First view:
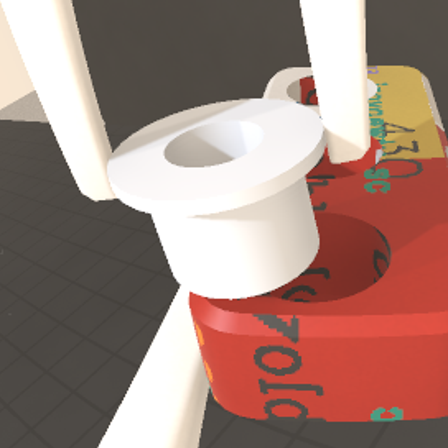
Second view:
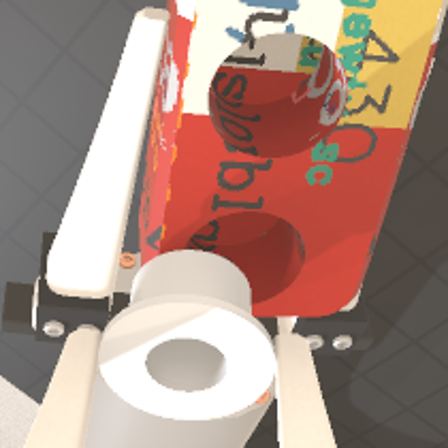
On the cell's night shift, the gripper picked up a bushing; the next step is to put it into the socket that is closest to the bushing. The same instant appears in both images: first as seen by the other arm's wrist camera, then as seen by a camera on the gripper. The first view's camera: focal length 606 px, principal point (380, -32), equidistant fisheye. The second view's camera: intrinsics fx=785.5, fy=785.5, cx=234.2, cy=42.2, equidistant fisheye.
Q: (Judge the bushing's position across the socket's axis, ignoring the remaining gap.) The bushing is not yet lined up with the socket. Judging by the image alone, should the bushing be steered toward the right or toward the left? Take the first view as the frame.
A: Toward the right

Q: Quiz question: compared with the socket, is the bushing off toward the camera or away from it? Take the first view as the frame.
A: Toward it

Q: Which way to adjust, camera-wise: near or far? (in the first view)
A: Far.

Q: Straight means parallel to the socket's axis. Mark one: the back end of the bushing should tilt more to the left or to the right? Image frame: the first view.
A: right

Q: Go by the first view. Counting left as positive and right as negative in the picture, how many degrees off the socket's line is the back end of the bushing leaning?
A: 8°

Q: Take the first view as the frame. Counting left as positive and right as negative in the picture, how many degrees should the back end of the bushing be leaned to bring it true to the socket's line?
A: -8°
